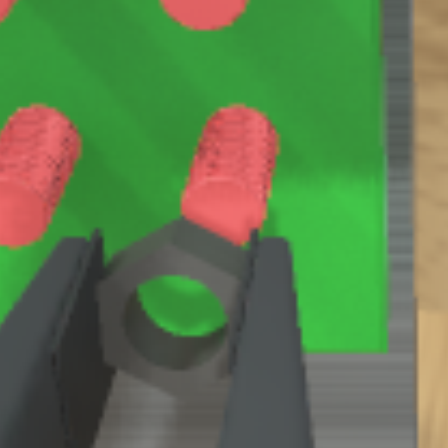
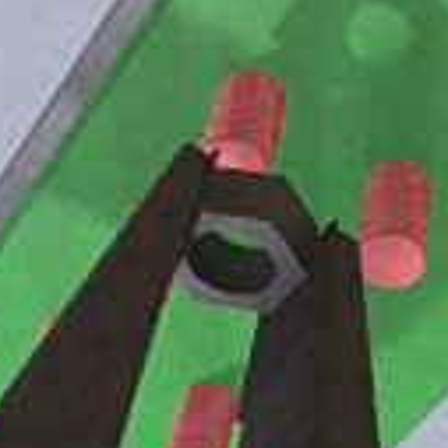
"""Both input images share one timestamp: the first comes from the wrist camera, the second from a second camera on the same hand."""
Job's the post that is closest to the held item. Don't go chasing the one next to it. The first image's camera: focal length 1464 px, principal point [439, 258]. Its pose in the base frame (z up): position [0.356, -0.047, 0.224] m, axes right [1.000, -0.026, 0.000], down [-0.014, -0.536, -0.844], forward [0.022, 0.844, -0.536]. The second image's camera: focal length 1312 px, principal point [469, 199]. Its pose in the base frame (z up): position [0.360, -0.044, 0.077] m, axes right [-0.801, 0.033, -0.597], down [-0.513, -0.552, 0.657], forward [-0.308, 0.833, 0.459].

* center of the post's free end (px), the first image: [222, 213]
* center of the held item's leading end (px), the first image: [188, 291]
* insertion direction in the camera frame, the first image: [0.00, -0.54, 0.84]
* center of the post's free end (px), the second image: [232, 169]
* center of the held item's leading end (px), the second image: [247, 215]
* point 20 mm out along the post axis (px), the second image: [198, 285]
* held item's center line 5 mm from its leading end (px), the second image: [235, 250]
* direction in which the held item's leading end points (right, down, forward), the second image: [0.11, -0.67, 0.73]
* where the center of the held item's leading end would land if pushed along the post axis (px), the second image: [261, 163]
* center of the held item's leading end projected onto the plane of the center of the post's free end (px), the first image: [202, 235]

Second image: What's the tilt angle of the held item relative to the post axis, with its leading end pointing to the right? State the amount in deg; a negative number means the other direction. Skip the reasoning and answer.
3

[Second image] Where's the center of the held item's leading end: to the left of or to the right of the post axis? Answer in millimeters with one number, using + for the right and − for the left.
2.7

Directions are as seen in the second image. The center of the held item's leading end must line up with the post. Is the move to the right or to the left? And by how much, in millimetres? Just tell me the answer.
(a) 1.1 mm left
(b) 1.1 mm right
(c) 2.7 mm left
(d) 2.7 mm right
c

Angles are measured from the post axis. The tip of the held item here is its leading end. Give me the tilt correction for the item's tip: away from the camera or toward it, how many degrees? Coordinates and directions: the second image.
Away from the camera, 9°

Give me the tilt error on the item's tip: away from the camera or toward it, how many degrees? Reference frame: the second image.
Toward the camera, 9°

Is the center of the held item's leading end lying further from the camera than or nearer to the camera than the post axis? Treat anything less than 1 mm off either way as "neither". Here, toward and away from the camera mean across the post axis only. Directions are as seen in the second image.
nearer

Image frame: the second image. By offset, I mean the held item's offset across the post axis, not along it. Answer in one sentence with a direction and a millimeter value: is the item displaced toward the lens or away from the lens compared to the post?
It is displaced 1.7 mm toward the lens.

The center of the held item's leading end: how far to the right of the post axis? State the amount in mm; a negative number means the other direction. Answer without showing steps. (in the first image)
-1.3

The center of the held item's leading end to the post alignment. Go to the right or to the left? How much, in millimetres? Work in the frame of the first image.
right, 1.3 mm
